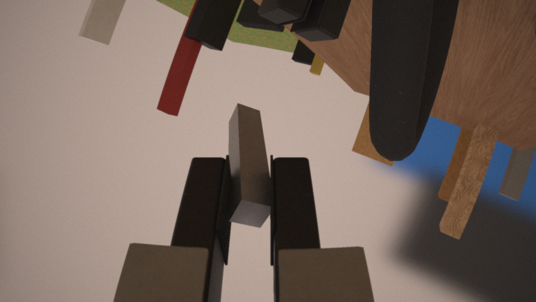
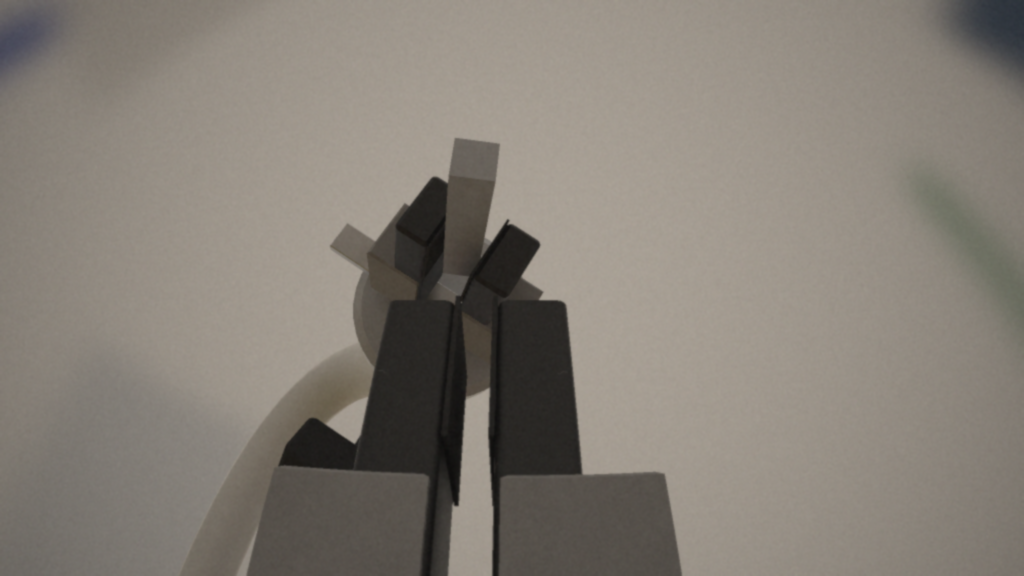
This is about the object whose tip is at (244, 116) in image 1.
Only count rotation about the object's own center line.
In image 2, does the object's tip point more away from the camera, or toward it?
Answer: toward
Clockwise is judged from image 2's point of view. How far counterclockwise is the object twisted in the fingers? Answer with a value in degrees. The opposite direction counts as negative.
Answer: 25
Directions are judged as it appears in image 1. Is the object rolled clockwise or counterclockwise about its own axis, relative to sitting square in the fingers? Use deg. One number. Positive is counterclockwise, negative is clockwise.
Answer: -25
